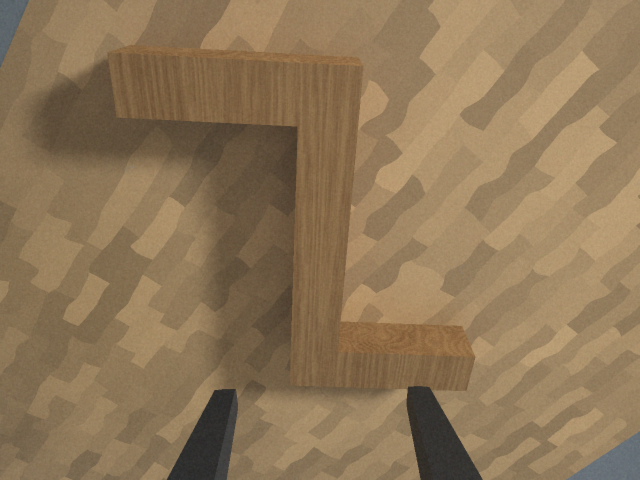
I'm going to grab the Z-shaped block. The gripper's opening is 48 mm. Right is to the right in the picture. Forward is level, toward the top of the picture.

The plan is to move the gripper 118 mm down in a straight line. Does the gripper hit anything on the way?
Yes.
